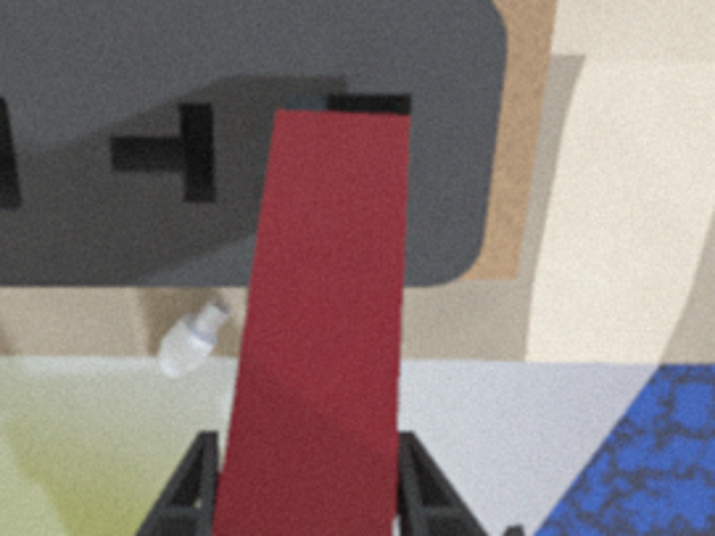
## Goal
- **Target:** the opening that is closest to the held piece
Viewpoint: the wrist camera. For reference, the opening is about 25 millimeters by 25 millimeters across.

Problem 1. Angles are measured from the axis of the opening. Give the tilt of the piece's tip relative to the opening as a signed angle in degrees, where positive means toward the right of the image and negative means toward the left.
+8°
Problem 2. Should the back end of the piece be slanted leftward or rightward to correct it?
It should be slanted rightward.
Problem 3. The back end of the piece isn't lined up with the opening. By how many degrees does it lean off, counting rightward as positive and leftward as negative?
-8°
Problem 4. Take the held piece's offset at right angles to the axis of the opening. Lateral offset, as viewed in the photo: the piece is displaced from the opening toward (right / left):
Left
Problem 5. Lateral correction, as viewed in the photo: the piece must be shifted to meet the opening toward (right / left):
Right
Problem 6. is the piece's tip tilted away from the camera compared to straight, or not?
no
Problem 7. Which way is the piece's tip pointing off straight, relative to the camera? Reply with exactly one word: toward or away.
toward
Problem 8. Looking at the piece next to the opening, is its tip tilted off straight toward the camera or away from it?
Its tip is tilted off toward the camera.
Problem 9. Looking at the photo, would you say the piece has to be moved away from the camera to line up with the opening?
Yes
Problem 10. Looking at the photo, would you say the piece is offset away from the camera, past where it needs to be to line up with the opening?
No
